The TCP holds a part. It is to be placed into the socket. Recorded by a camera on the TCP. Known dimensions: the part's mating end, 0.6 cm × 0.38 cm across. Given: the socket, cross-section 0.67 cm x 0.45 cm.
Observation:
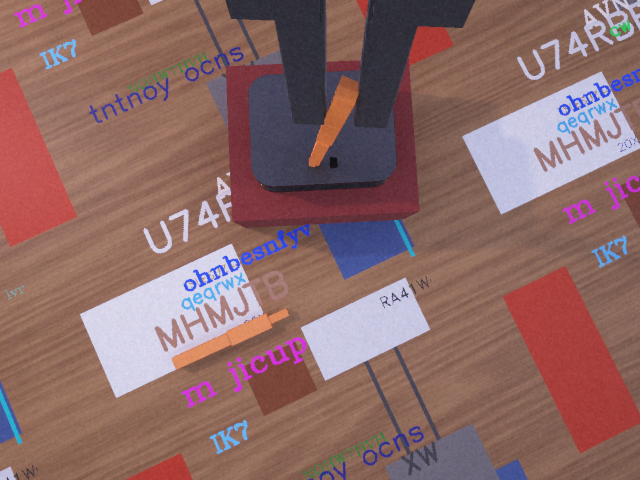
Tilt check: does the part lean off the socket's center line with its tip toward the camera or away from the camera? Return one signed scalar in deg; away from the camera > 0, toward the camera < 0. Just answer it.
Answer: -1

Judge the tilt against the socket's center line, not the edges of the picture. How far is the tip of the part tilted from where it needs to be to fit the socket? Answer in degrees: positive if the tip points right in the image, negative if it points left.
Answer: -8°

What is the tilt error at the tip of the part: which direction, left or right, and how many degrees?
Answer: Left, 8°

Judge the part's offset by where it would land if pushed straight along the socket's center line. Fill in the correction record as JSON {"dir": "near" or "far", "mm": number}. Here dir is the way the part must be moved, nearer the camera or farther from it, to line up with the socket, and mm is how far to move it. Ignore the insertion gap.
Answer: {"dir": "far", "mm": 1.2}

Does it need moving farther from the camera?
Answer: Yes.

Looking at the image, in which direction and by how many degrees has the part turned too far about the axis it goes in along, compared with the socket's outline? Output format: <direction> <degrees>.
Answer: clockwise 23

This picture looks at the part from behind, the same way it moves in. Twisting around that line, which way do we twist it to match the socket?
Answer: Counterclockwise.

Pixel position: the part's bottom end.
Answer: (313, 162)

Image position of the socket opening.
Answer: (333, 162)

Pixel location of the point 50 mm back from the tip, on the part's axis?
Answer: (328, 131)

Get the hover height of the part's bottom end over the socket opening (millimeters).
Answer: 0.5 mm

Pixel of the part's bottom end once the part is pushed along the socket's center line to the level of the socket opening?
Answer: (313, 162)

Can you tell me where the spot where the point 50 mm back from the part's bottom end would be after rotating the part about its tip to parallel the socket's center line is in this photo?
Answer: (312, 132)

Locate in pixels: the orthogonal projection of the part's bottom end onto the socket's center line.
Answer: (333, 162)

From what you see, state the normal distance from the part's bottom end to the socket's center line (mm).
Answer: 12.1 mm
